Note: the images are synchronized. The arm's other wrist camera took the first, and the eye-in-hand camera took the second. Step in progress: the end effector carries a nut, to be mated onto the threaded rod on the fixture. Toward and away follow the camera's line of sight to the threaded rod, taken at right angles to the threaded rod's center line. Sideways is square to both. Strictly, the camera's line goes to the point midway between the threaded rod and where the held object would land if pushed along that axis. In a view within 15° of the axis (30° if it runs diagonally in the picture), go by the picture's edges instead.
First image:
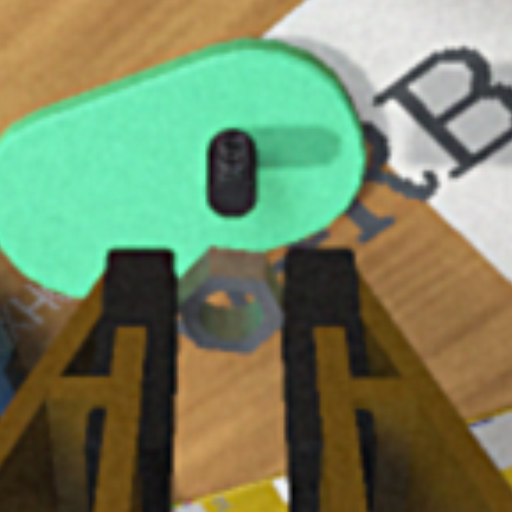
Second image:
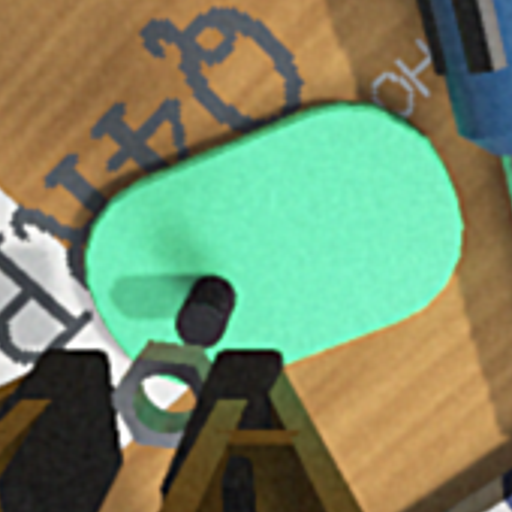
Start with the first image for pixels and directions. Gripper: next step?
It's lined up and straight, so push it straight on.
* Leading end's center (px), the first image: (230, 283)
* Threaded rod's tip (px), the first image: (231, 199)
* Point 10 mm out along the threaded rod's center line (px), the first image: (232, 253)
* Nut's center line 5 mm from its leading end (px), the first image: (230, 314)
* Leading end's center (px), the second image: (174, 384)
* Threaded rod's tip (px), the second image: (199, 327)
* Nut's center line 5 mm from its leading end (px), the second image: (164, 404)
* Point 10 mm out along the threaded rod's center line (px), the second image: (182, 361)
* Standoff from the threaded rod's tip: 15.5 mm
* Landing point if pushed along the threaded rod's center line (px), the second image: (200, 328)
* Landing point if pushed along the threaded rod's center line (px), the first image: (230, 197)
